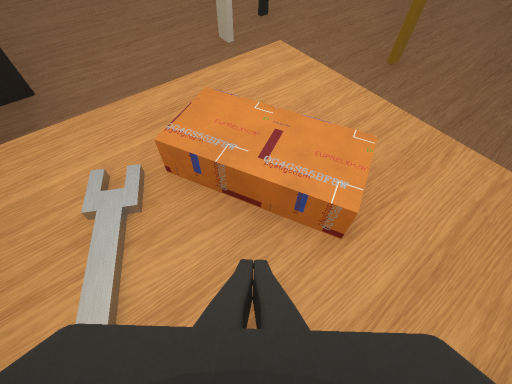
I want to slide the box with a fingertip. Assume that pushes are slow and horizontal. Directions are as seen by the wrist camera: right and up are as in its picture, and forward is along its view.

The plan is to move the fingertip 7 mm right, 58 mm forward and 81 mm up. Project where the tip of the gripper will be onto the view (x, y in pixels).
[261, 158]

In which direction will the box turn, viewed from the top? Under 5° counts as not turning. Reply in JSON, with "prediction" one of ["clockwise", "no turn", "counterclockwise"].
{"prediction": "no turn"}

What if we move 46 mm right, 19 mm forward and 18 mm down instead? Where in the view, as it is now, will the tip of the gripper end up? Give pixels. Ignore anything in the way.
[318, 289]

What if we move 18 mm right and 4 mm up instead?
[280, 267]
